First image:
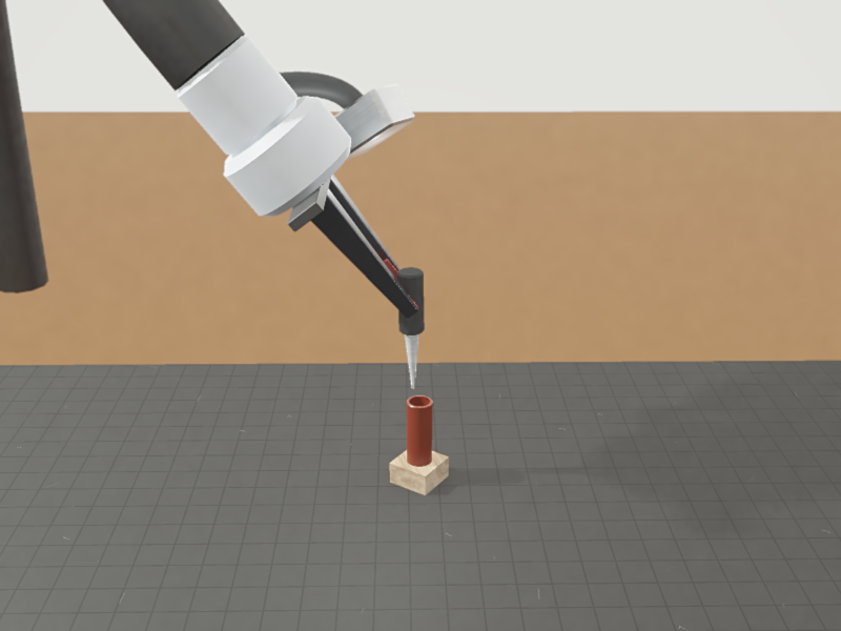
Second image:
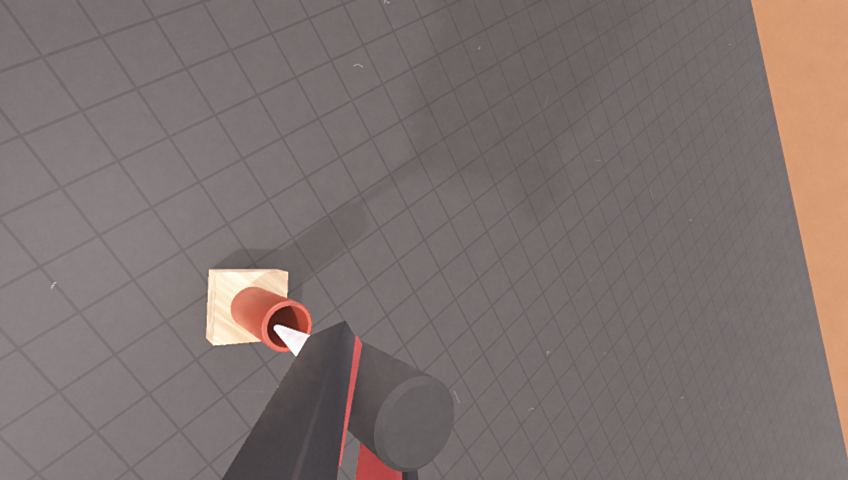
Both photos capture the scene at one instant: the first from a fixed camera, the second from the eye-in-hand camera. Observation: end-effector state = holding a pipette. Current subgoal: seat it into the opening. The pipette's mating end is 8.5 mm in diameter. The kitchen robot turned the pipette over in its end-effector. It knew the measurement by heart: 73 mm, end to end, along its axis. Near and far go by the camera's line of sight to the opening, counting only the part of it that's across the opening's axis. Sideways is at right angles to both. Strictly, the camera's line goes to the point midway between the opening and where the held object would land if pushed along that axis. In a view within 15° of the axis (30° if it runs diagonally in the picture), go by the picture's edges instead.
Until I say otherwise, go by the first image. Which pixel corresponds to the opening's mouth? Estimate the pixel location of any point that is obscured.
x=419, y=401
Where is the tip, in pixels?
x=413, y=388
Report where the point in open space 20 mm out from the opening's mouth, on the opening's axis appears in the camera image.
x=419, y=370
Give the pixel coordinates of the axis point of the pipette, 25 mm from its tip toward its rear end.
x=412, y=349
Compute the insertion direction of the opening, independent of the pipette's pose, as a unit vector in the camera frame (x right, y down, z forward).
[0.00, 0.92, 0.40]
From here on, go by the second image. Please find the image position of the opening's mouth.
x=288, y=326
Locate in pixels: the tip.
x=277, y=327
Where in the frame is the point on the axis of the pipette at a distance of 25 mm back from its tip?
x=308, y=349
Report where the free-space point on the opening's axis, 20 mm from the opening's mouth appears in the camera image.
x=313, y=340
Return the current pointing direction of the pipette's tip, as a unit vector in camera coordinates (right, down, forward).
[-0.55, -0.05, 0.83]
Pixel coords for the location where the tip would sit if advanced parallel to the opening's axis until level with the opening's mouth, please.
x=270, y=323
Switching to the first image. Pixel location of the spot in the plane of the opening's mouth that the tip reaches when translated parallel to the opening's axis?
x=413, y=398
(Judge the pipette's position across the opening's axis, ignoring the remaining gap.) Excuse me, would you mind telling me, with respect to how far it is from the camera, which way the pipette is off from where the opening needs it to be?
Too far from the camera
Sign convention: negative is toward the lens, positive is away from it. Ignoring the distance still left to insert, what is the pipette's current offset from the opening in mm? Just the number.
4.0
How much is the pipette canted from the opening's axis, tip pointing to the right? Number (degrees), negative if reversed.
1.4
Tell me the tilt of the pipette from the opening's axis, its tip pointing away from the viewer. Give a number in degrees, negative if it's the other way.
0.6
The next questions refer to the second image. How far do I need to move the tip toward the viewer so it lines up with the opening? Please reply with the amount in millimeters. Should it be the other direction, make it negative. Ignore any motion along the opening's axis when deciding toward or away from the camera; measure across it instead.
-5.2
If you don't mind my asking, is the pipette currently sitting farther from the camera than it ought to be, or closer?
closer
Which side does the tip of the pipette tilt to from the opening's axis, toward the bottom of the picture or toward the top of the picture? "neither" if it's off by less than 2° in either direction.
neither
